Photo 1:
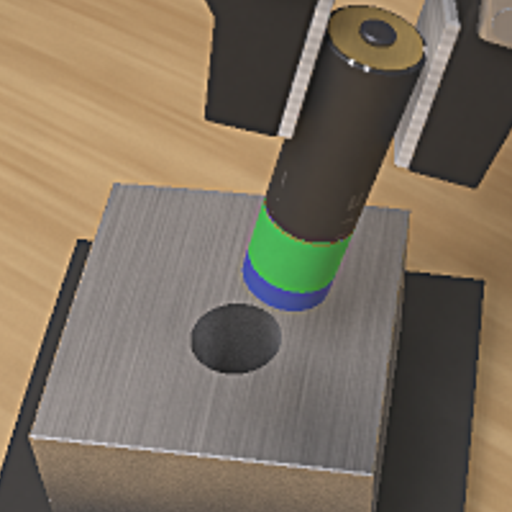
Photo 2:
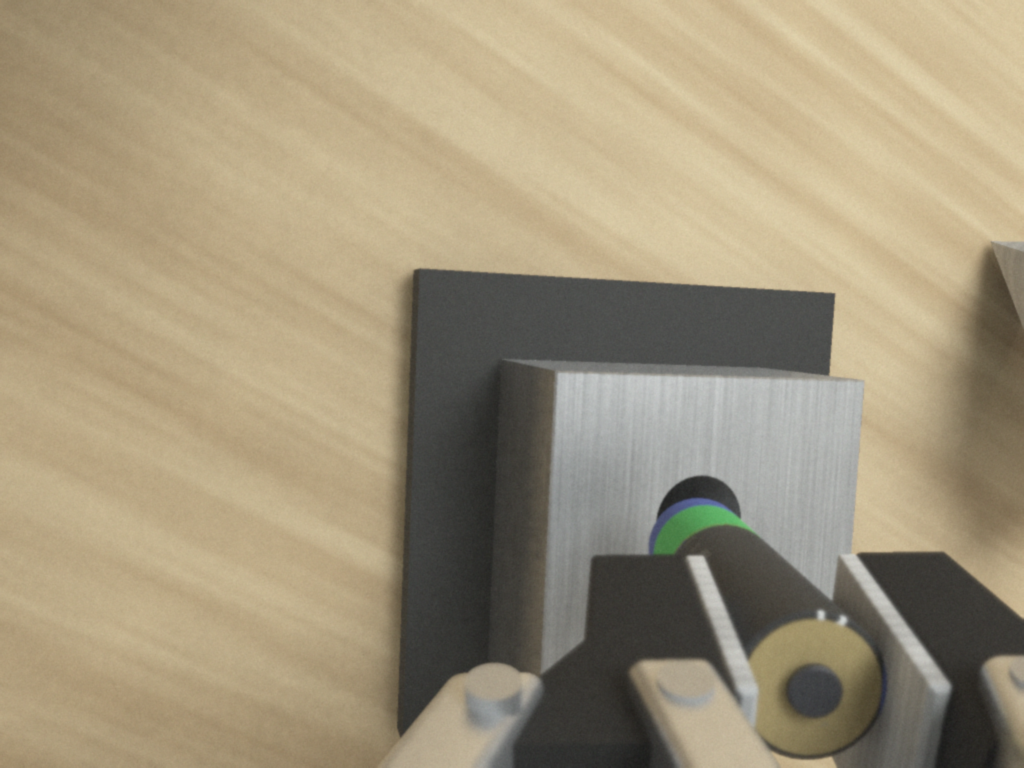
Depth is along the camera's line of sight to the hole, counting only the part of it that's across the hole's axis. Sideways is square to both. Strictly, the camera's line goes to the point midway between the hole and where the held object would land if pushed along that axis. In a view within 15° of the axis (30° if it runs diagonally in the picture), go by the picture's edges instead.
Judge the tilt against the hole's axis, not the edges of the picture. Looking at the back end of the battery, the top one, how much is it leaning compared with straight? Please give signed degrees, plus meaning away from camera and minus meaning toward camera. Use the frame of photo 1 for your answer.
-2°

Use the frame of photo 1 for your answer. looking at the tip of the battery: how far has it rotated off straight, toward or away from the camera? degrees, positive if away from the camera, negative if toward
+2°

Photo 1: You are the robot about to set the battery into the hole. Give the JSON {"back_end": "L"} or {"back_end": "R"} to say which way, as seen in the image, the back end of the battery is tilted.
{"back_end": "R"}

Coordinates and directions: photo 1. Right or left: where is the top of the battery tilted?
right

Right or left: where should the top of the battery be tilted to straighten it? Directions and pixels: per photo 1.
left

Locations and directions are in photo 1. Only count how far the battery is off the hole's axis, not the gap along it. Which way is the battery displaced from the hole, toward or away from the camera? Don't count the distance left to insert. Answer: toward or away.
toward

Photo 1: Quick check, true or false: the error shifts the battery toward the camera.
True

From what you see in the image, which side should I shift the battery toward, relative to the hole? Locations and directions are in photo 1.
The left

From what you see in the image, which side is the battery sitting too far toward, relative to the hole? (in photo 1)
The right
